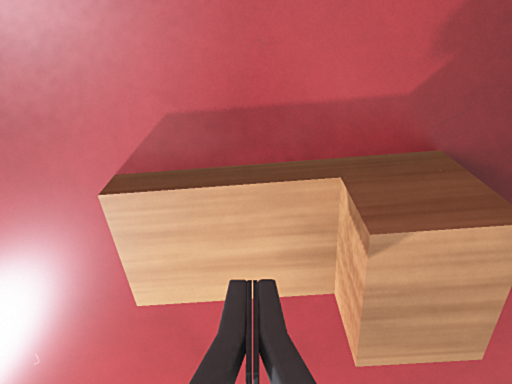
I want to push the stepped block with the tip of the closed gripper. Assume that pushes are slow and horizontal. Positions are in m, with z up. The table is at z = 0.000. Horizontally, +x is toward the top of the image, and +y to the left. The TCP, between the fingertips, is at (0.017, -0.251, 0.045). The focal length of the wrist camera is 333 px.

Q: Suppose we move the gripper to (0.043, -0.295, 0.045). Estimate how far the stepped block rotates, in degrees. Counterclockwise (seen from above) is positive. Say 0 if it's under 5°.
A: -15
